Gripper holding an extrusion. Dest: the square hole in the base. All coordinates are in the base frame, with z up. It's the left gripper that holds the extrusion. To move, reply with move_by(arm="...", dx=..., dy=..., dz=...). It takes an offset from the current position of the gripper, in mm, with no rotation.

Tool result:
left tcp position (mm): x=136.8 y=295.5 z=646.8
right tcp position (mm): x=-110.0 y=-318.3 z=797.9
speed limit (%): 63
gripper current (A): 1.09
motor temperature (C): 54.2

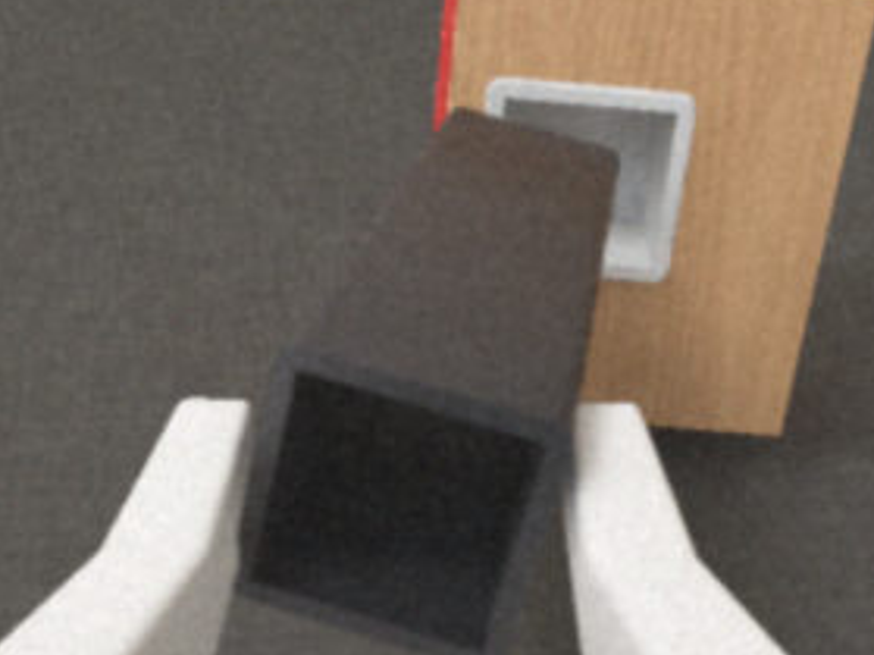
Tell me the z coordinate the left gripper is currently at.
646.8 mm
